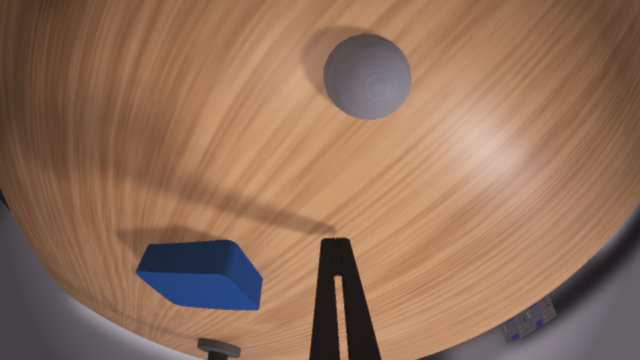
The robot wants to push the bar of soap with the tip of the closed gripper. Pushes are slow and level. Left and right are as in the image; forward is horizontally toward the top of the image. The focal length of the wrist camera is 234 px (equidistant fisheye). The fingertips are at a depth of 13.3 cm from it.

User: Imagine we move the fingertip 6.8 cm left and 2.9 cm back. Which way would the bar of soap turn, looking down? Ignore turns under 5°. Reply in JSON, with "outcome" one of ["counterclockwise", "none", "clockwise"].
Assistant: {"outcome": "none"}
